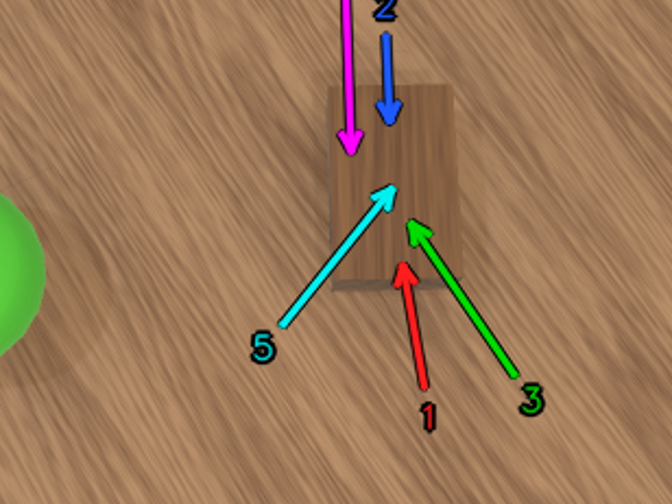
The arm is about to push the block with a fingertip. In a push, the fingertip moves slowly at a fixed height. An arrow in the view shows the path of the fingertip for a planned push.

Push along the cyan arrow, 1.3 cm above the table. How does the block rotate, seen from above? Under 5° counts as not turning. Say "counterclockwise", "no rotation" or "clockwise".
counterclockwise
